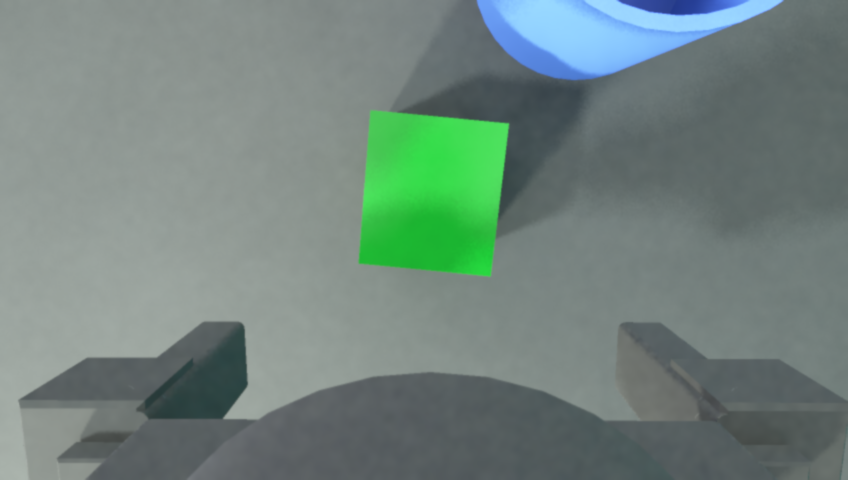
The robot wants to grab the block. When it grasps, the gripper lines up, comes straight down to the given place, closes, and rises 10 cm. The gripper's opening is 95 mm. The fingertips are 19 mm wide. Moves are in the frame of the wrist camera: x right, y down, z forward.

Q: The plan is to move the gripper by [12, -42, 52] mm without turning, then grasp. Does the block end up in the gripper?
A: Yes.

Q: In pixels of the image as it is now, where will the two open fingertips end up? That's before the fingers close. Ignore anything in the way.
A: [328, 204] and [601, 204]

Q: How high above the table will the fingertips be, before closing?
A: 32 mm

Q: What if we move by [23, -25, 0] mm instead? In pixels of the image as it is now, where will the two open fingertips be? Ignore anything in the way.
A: [334, 258] and [705, 259]

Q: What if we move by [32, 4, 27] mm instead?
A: [377, 352] and [690, 352]

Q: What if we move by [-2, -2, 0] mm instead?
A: [237, 348] and [607, 349]

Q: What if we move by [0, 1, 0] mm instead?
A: [246, 360] and [616, 361]

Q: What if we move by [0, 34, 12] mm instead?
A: [257, 467] and [600, 469]

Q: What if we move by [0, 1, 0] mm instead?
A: [246, 361] and [616, 362]

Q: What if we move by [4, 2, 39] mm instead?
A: [296, 337] and [586, 338]
